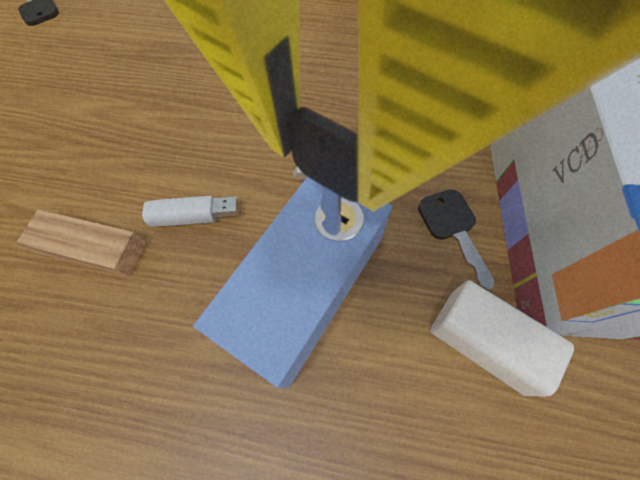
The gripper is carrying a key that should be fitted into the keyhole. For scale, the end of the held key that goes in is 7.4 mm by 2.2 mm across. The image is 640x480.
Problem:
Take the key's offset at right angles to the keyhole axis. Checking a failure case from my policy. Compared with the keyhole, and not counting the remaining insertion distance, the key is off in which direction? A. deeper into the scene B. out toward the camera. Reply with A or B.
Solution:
B
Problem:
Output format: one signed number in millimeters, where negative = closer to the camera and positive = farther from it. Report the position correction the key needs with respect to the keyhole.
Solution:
9.2
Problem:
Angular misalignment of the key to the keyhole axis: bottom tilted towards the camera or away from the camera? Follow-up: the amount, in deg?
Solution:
towards, 2°
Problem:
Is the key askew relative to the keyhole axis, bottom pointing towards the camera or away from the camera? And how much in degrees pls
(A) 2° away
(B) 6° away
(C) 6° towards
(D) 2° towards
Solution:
D
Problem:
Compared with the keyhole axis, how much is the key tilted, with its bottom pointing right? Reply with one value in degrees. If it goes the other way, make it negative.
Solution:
1
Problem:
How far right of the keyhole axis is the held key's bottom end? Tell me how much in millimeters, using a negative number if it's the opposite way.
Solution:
-3.2
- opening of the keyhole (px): (339, 217)
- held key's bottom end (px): (330, 231)
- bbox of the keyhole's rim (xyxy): [328, 209, 350, 225]
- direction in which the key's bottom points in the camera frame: [0.04, 0.44, 0.90]
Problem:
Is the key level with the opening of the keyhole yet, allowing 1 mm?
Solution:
no
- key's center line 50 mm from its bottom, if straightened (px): (330, 141)
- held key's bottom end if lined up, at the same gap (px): (339, 209)
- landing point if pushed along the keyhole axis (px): (330, 238)
